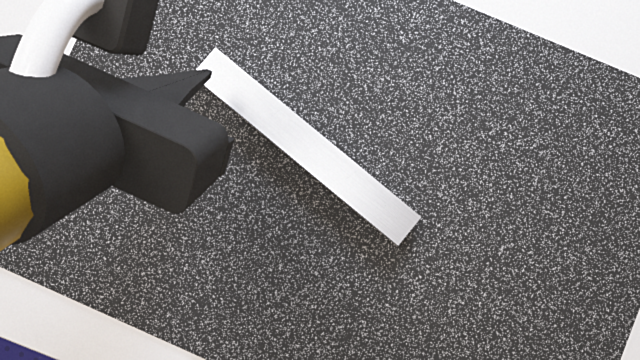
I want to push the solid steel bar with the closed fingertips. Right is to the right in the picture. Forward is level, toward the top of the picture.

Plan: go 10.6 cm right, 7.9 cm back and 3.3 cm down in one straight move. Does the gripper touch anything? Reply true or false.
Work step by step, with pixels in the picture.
Path of the gripper's tip: [210, 73] to [347, 179]
Height above the table: 5.1 cm to 1.8 cm
After 11.2 cm, a finger hits the solid steel bar at [321, 163].
Answer: true
